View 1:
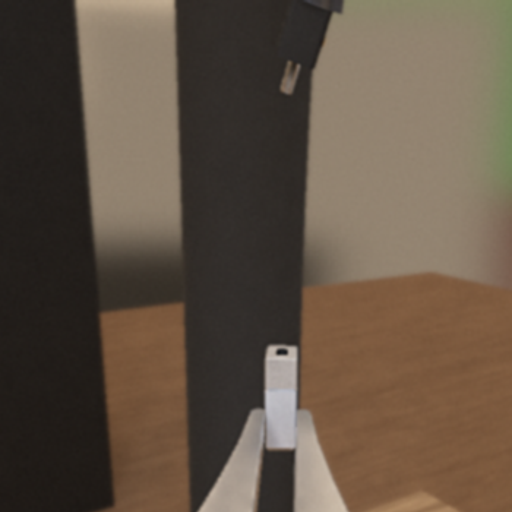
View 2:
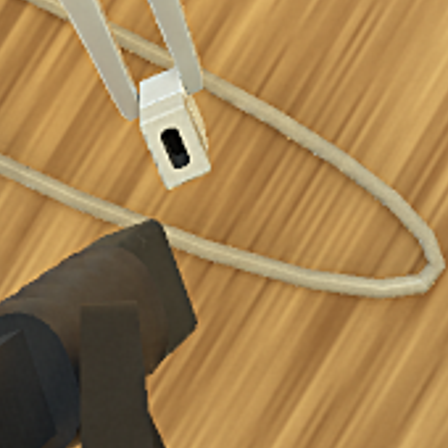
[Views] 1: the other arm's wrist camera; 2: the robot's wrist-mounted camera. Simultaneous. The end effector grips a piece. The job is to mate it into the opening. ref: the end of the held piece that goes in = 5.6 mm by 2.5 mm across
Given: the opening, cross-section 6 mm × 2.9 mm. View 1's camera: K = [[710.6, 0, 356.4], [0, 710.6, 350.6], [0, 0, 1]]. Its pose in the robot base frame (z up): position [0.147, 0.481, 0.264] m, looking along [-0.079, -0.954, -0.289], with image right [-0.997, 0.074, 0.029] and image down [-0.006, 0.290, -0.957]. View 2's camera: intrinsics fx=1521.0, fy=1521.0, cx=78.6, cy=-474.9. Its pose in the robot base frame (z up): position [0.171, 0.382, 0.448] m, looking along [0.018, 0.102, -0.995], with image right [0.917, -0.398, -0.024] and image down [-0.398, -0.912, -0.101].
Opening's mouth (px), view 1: (282, 351)
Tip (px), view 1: (285, 90)
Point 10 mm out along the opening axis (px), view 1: (282, 312)
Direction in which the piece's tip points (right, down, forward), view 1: [-0.35, 0.82, 0.45]
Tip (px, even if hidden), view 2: (165, 267)
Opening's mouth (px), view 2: (175, 148)
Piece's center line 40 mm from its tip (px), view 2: (9, 393)
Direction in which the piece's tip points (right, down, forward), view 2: [0.39, 0.17, 0.91]
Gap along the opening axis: 60 mm
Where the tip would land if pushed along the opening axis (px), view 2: (157, 112)
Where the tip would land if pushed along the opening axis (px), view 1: (282, 359)
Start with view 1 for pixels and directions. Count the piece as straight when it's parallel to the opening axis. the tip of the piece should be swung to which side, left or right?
right
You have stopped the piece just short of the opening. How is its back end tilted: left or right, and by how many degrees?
Right, 17°
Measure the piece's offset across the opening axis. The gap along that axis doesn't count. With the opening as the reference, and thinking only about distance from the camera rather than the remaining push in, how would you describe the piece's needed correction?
Further from the camera
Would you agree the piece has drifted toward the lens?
Yes
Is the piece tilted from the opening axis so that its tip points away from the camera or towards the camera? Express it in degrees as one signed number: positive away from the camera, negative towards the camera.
13
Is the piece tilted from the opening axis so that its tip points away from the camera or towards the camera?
Away
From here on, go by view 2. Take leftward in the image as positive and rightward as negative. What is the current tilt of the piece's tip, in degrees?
-20°
